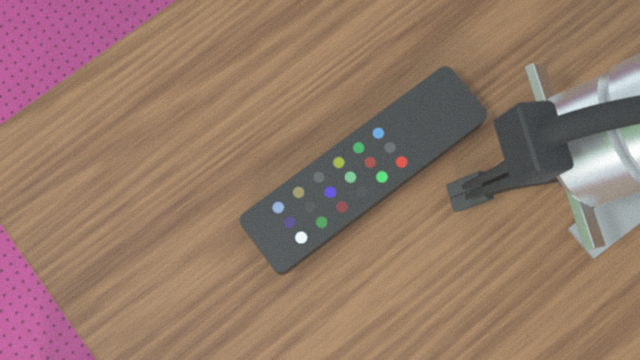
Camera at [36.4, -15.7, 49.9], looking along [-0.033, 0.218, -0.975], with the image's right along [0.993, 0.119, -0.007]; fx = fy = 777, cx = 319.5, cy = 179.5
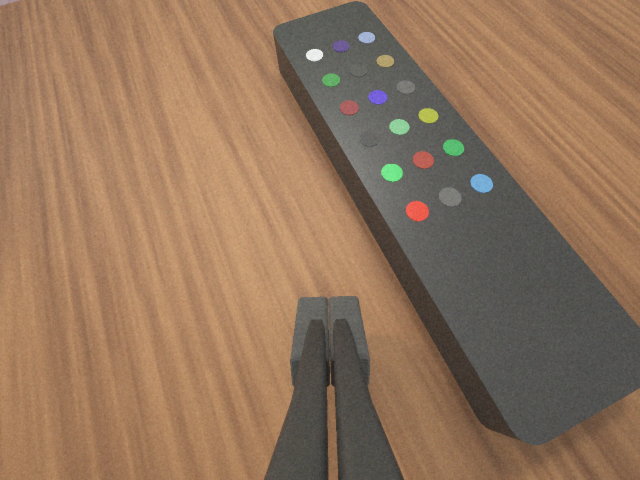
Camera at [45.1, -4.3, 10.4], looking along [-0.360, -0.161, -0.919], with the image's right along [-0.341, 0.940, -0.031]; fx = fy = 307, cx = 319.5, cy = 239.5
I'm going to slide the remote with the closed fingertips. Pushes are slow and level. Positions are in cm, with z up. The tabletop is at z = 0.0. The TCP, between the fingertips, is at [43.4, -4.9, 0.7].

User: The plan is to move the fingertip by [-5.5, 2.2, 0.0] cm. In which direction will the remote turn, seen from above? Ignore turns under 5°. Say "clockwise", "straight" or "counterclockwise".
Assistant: counterclockwise

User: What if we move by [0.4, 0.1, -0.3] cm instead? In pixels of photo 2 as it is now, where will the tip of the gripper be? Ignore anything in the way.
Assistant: [327, 324]
